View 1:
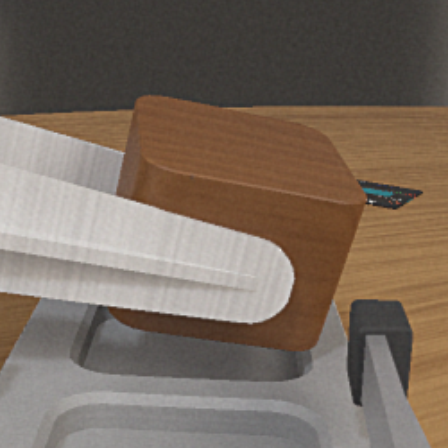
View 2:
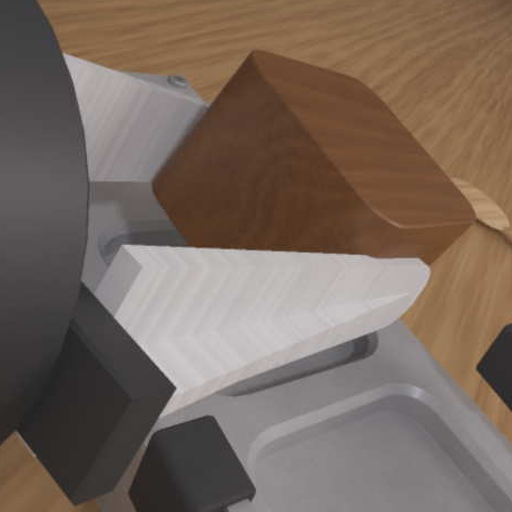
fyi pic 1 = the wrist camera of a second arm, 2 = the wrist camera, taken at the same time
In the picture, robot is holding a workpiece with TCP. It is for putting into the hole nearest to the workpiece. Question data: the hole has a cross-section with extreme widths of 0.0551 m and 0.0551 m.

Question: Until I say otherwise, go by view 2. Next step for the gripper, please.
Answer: Tilt the workpiece's back end 14 degrees left and 2 degrees toward the camera, pivoting on its lower end. Twist it 9 degrees clockwise, as seen from its back end. Move the workpiece 2 mm left and 2 mm toward the camera. Then slide it straight in.
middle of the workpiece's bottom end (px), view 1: [206, 286]
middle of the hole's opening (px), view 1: [193, 329]
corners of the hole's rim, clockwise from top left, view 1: [101, 289], [291, 298], [309, 380], [70, 368]
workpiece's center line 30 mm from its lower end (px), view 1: [235, 179]
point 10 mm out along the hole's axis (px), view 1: [194, 293]
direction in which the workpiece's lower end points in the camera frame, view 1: [-0.25, 0.86, 0.45]
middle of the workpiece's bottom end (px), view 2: [273, 252]
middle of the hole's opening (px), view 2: [246, 290]
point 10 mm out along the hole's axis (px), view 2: [261, 260]
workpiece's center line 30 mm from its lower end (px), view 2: [349, 168]
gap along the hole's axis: 12 mm
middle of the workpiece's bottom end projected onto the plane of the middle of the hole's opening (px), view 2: [256, 288]
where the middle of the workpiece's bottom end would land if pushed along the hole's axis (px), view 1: [204, 330]
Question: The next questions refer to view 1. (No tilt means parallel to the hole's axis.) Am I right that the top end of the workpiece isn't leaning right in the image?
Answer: No
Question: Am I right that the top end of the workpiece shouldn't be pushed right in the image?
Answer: Yes
